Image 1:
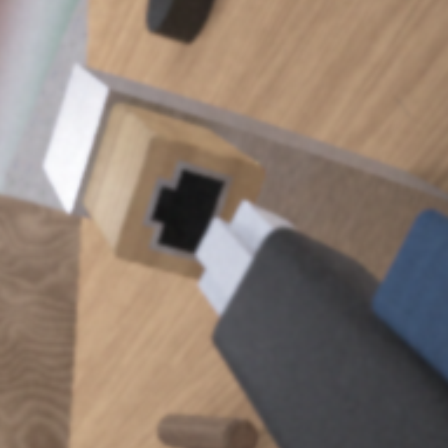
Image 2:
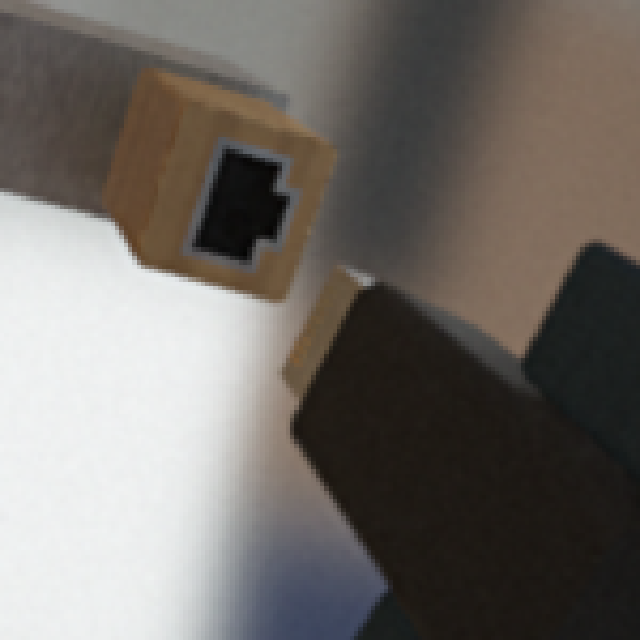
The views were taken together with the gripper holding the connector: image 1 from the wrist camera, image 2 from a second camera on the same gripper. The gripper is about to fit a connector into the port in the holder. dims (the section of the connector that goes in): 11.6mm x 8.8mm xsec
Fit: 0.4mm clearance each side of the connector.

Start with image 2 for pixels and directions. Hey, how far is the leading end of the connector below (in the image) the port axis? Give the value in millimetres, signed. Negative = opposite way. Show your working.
Leading end at (336, 331), port at (237, 206)
Gap along the axis ≈ 31.0 mm
Pushed straight in, it lands at (255, 239)
Its miss has a component of 33.6 px toward the bottom of the picture
Scale that way ≈ 8.46 px/mm
Offset = 33.6 / 8.46 = 4.0 mm
So: 4.0
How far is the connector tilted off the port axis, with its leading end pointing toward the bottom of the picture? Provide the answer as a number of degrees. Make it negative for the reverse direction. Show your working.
Leading end at (336, 331)
50 mm back along its center line: (581, 594)
If it were straight, that would be at (584, 629)
The difference has a component of 37.0 px toward the top of the picture
At about 15.45 px/mm, that's 37.0 / 15.45 = 2.4 mm
Its rear end leans asin(2.4 / 50) = 3° that way, so its leading end points toward the bottom of the picture
So: 3
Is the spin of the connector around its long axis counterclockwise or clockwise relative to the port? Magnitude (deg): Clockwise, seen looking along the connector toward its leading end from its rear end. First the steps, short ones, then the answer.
Across its leading end, its midline runs from (308, 386) to (364, 275)
Matched to the port, that would run from (315, 389) to (357, 272)
So it's rolled about 8° clockwise
So: 8° clockwise
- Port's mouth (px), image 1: (190, 212)
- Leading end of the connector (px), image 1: (242, 252)
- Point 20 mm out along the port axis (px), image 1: (230, 254)
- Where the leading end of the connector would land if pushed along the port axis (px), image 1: (177, 187)
